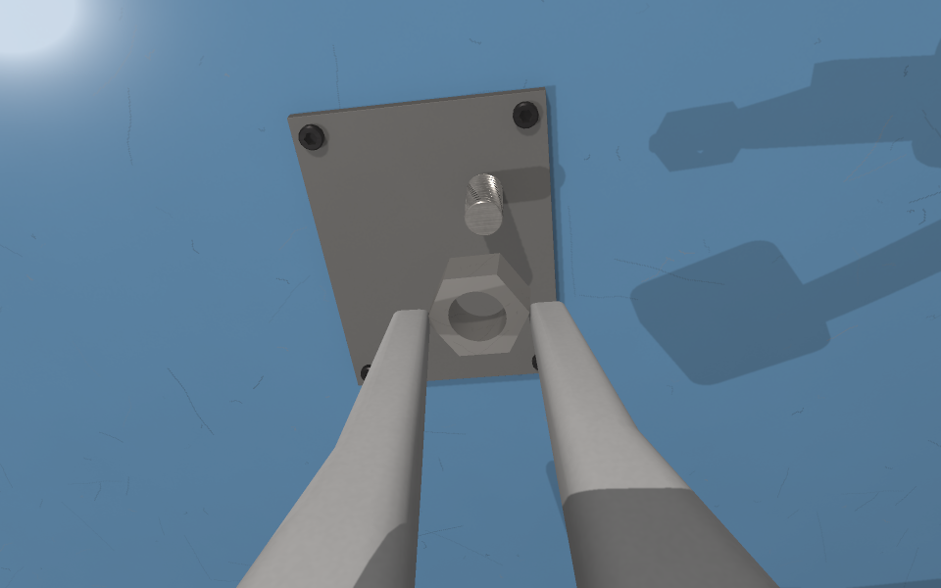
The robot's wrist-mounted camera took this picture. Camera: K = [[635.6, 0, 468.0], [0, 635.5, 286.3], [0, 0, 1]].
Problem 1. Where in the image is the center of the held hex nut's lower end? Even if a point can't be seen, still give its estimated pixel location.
[481, 292]
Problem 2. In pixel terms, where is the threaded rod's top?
[483, 219]
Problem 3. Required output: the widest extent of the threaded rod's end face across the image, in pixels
38 px
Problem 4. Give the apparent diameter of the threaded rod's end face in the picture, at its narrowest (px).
34 px
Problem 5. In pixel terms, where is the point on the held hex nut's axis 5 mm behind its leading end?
[479, 306]
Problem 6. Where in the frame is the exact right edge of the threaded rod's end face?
[502, 219]
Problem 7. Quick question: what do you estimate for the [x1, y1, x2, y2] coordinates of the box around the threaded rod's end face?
[464, 201, 502, 236]
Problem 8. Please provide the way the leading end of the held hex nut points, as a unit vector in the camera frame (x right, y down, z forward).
[0.11, -0.49, 0.86]
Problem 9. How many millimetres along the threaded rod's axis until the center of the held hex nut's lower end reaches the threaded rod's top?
43.6 mm
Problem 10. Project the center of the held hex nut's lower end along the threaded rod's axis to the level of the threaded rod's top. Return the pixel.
[483, 197]
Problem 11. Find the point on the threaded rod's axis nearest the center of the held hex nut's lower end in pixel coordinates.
[481, 318]
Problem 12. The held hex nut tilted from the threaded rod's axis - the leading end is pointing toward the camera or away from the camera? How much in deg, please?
Away, 2°
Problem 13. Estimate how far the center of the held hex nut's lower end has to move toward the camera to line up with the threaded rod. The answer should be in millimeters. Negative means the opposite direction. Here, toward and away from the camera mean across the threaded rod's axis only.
-5.8
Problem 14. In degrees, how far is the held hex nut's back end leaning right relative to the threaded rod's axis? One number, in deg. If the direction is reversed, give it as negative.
-5
